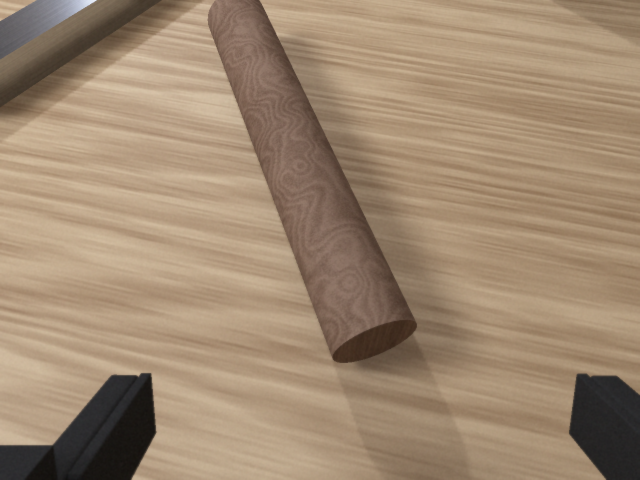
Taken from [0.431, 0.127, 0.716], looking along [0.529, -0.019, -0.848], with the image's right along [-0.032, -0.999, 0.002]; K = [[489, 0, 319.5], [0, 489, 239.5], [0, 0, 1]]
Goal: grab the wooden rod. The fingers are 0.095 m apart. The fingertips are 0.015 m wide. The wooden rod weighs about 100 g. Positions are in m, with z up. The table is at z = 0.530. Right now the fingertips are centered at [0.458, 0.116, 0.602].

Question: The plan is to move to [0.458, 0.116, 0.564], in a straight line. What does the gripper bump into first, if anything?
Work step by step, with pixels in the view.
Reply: Path of the gripper's tip: [363, 403] to [353, 435]
Height above the table: 0.072 m to 0.034 m
Nothing is in the way.
Answer: Nothing
